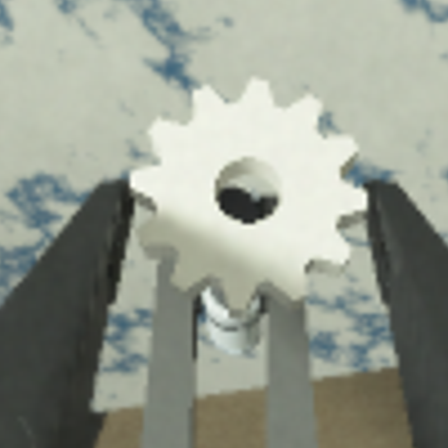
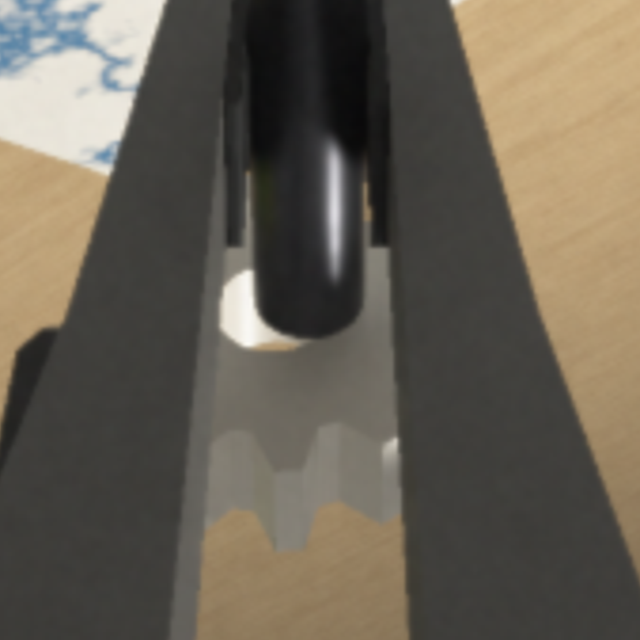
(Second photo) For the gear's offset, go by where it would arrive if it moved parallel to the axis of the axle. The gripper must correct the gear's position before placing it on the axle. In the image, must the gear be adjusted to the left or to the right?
To the right
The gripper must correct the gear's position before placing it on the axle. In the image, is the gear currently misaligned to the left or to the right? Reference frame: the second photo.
To the left
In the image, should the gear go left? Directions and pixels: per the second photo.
No
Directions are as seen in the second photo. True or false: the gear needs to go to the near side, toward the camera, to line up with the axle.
True
